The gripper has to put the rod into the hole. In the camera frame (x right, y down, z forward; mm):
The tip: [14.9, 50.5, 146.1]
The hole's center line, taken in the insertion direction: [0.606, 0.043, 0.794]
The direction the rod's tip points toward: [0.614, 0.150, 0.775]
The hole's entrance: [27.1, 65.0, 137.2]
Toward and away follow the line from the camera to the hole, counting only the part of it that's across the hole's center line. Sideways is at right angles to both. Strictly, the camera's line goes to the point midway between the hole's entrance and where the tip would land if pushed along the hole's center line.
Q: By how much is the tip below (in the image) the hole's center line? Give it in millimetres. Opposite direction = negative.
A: -20.7
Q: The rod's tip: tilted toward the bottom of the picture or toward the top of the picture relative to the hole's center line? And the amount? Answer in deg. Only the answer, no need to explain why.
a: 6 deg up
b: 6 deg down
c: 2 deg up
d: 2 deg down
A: b
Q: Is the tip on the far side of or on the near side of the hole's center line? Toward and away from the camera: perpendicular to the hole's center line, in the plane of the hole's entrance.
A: Far side
